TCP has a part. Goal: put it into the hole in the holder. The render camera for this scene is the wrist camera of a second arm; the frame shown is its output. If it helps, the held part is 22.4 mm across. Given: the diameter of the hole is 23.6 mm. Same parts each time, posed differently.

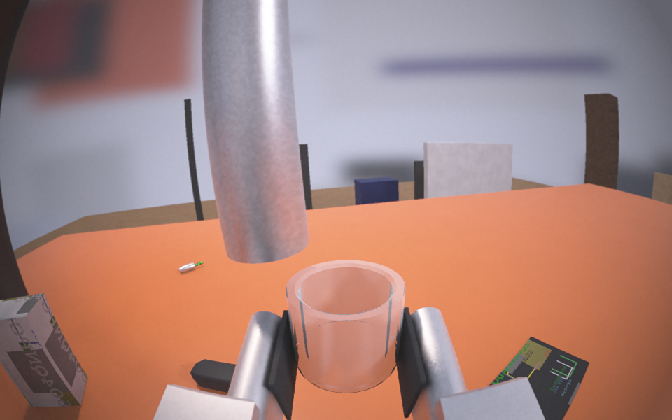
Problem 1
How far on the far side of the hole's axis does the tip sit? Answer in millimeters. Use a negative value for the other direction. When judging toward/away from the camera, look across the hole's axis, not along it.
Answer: +8.9

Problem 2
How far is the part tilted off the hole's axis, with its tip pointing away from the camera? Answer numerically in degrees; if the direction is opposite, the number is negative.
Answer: 0

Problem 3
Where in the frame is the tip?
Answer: (267, 245)

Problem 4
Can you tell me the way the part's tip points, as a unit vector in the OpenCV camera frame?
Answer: [0.08, 0.96, 0.25]

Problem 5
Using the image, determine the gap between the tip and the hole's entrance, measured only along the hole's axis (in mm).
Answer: 8.7 mm

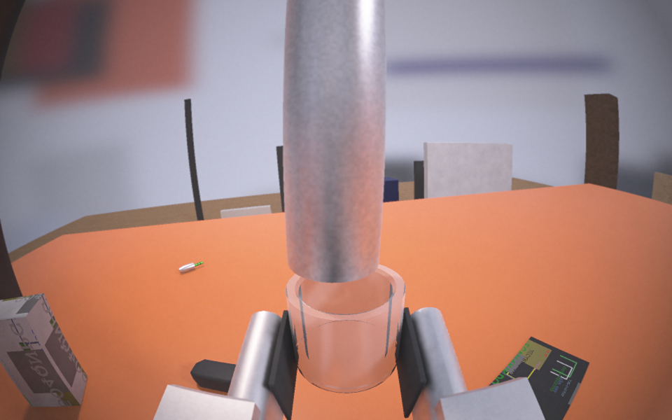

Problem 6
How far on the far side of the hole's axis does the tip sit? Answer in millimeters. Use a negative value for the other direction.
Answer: +1.7

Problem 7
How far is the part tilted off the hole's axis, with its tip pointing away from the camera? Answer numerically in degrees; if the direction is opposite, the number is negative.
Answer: +1

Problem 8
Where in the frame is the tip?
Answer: (333, 259)

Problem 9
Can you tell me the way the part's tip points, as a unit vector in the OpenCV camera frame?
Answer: [-0.01, 0.96, 0.26]

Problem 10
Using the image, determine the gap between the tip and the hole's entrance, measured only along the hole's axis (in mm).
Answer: 6.2 mm

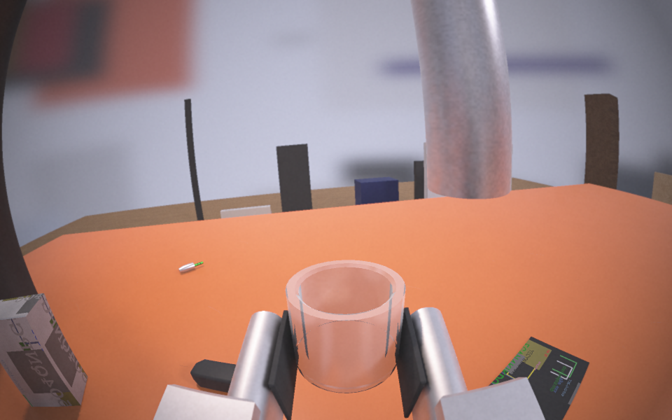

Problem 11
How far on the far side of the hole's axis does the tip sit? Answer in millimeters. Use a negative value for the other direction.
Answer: +13.8

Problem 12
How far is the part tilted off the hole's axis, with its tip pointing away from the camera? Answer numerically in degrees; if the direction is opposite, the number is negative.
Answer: +5

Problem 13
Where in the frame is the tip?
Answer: (468, 187)

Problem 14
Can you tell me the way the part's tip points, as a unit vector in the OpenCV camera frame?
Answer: [0.10, 0.95, 0.30]

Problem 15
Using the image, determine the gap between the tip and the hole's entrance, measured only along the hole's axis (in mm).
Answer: 23.0 mm

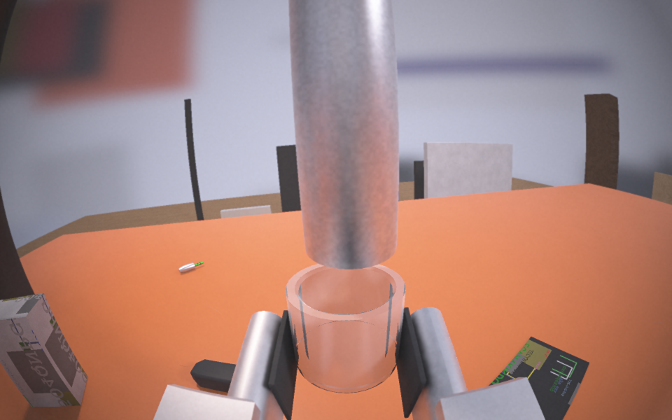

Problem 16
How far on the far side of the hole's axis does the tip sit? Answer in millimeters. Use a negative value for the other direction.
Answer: +3.0

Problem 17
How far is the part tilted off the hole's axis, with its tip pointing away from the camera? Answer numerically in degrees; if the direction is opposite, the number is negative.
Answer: +6

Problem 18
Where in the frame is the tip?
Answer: (350, 245)

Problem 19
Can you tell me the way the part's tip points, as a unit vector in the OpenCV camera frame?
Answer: [0.05, 0.94, 0.34]

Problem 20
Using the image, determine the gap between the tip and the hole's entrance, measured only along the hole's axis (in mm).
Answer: 9.5 mm

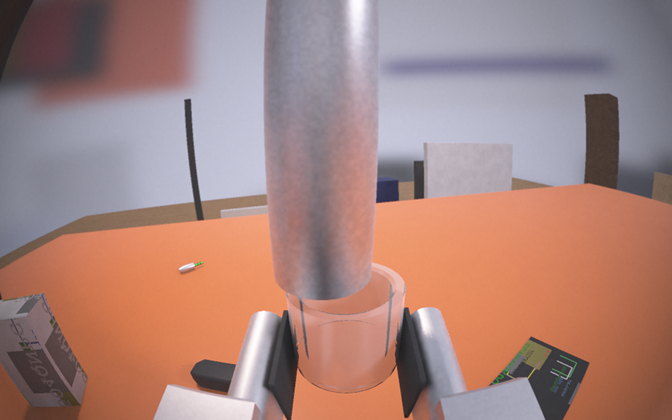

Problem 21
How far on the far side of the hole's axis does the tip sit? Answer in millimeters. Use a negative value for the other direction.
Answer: -3.0

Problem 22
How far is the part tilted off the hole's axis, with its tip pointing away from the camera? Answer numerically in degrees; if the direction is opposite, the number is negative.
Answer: +4

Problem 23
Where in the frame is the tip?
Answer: (322, 271)

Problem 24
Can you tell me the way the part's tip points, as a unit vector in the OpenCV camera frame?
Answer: [-0.01, 0.95, 0.31]

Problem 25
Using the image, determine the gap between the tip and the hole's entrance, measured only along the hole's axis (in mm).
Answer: 5.5 mm

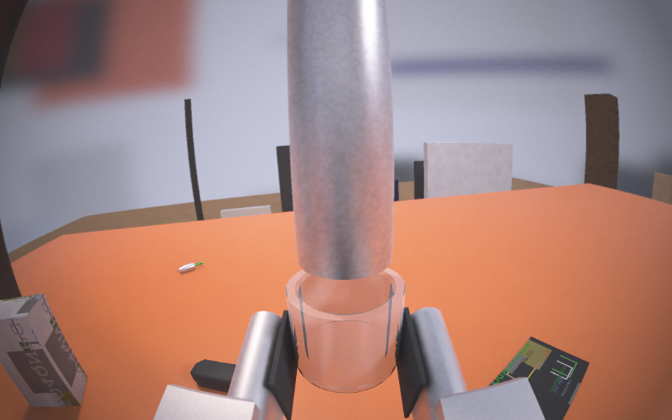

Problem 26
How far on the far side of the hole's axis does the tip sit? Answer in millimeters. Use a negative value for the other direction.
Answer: 0.0

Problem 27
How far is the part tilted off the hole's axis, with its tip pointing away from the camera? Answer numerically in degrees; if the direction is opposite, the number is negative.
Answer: 0

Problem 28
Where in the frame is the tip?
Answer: (344, 257)

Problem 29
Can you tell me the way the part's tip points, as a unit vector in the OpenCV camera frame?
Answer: [0.03, 0.97, 0.24]

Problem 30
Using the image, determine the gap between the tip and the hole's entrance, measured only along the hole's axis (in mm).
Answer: 7.5 mm
